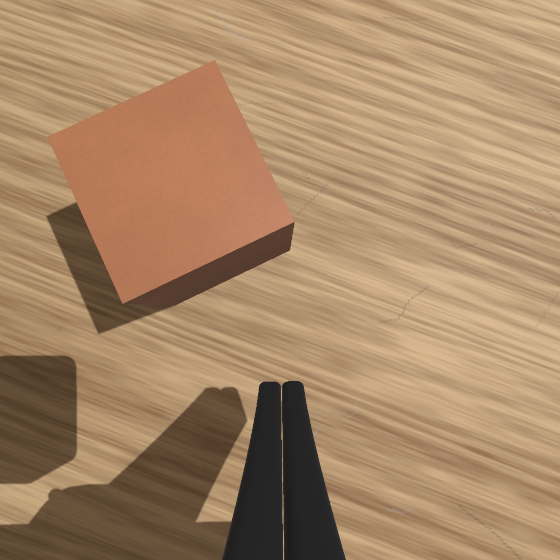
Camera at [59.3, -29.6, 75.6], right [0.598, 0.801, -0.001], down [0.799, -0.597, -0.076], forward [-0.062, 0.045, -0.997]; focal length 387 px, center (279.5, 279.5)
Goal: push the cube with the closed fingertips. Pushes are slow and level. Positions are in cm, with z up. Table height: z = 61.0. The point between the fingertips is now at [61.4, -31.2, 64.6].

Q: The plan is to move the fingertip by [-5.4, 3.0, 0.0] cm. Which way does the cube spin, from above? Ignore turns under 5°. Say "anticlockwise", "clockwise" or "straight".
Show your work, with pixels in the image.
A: The push goes from [281, 403] to [253, 187].
In the image, it goes mostly up.
The center of mass is at [191, 204]. Projected to the push's height, it's at [181, 193].
The push's line passes right of the center of mass.
Pushing up, right of the center of mass, turns it counterclockwise.
Answer: anticlockwise

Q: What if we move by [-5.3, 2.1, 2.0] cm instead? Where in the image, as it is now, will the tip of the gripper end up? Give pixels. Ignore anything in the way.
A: [220, 186]

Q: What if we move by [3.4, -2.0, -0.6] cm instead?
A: [295, 536]

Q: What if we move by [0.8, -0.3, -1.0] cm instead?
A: [289, 422]

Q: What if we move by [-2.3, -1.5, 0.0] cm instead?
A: [189, 370]

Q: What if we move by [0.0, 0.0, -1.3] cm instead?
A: [281, 393]

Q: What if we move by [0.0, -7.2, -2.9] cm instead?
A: [112, 511]
